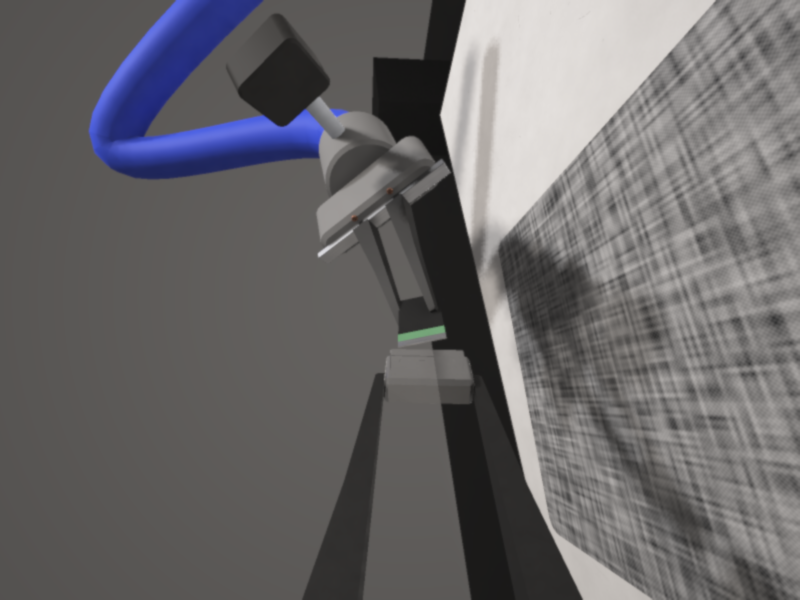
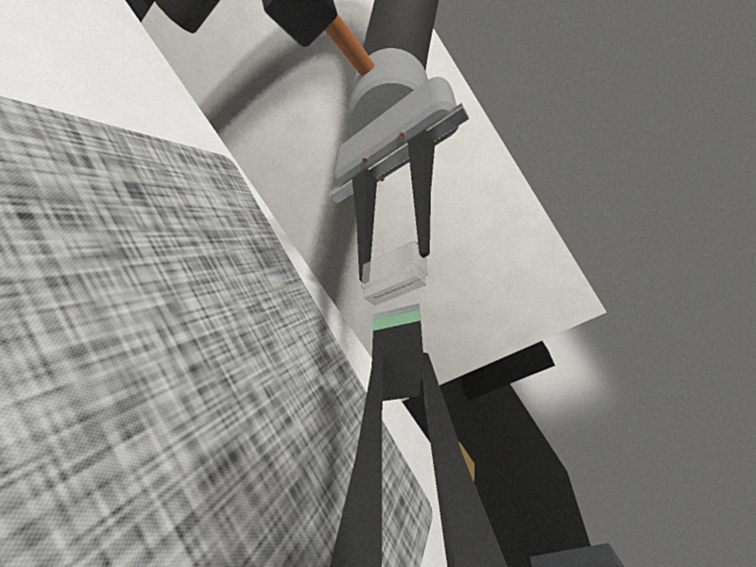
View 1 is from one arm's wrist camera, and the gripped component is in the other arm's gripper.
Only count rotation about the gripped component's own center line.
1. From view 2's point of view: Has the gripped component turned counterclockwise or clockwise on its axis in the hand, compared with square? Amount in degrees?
counterclockwise, 23°

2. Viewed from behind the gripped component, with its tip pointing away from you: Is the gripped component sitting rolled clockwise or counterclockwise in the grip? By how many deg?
counterclockwise, 23°

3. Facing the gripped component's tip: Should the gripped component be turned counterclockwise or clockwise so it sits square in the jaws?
counterclockwise

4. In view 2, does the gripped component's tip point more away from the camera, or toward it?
away
